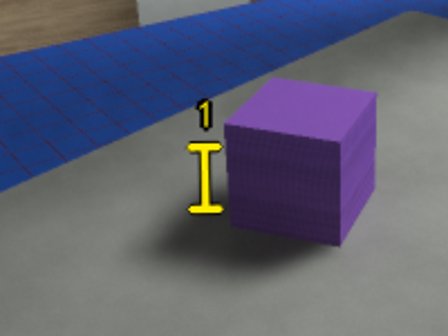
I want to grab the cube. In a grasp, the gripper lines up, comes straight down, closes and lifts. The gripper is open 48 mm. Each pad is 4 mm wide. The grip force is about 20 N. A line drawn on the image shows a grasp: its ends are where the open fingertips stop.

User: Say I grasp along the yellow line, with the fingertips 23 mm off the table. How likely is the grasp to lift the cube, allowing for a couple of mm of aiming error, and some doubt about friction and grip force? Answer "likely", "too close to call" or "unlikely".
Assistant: unlikely
